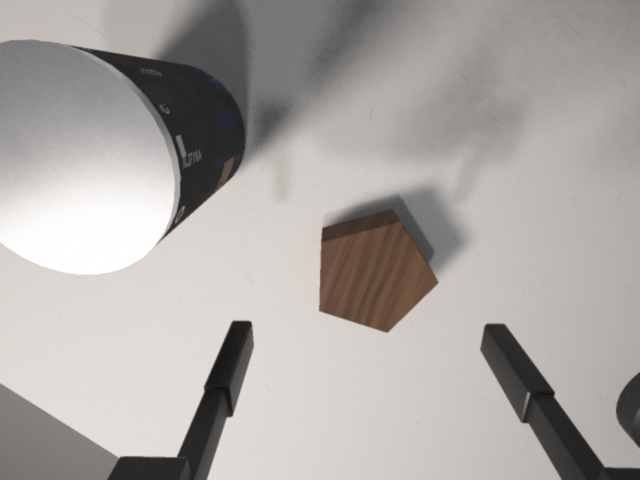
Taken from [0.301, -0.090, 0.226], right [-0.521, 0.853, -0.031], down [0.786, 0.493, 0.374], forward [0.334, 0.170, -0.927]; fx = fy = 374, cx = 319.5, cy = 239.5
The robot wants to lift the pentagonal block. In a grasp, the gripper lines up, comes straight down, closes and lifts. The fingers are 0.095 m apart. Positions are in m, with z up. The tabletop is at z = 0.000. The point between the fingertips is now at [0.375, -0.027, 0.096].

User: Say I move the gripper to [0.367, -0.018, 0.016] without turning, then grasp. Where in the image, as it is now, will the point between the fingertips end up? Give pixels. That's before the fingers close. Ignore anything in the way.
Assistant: [375, 253]

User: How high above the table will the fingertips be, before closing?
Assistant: 0.016 m

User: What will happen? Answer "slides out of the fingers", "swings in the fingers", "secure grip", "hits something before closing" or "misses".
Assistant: secure grip
